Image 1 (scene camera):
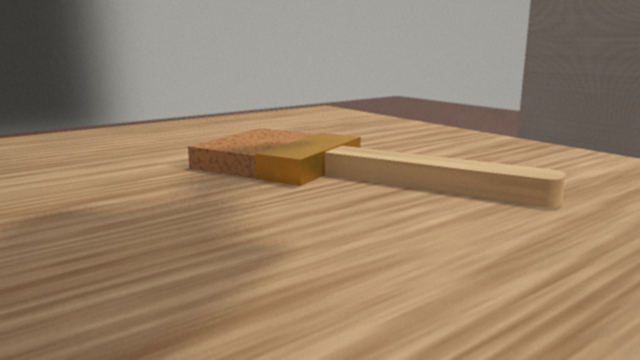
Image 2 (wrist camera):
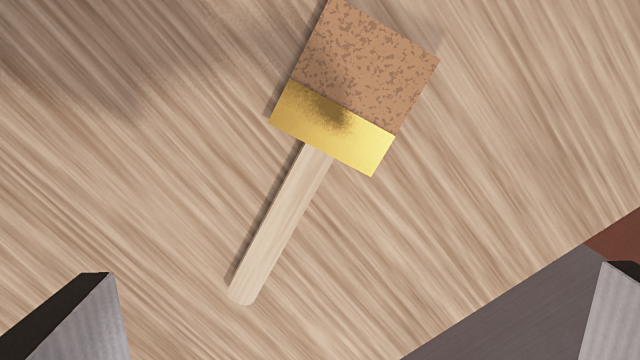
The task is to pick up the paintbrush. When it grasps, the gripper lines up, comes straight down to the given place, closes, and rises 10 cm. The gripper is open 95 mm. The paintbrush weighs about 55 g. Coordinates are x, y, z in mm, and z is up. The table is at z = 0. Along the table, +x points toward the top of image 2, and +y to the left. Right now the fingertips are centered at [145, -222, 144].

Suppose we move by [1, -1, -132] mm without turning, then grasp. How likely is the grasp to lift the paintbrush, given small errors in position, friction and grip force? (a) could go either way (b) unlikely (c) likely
a
